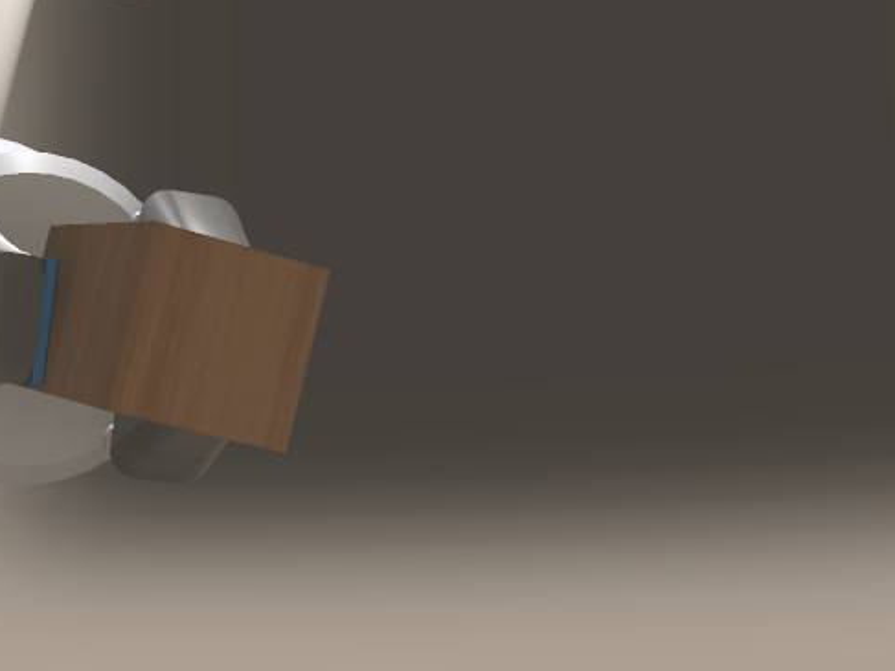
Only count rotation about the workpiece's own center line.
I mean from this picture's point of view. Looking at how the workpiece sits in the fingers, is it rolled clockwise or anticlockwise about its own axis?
Clockwise
